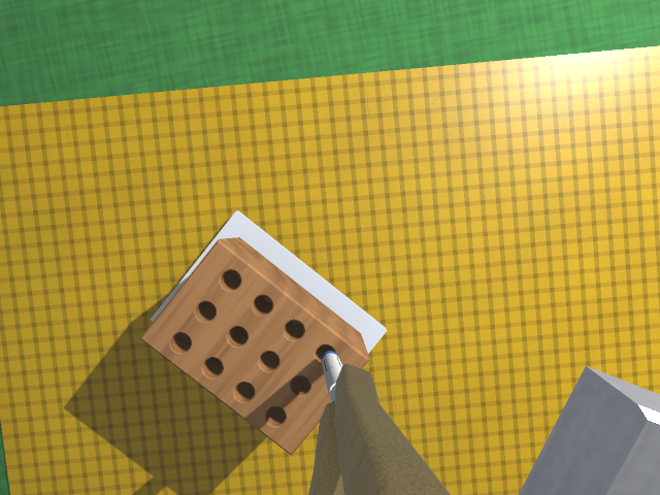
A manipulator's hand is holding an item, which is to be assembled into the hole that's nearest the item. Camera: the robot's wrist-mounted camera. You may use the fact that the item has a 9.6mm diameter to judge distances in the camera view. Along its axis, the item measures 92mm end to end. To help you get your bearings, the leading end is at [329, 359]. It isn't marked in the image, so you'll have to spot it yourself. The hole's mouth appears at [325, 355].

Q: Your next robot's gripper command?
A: Swing the item's rear end 3° left and 8° away from the camera, pivoting on its leading end. Shift the item 2.4 mm left and 0.9 mm toward the camera. Then push it straight in.
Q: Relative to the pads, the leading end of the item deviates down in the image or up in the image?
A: down
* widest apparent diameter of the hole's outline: 20 px
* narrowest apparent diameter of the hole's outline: 19 px
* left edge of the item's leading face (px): [322, 359]
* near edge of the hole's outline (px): [325, 345]
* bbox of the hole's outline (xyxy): [315, 345, 335, 364]
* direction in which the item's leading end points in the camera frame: [-0.06, 0.09, 0.99]
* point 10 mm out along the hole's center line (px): [325, 361]
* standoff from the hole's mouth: 5.0 mm
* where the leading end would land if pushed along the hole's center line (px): [329, 356]
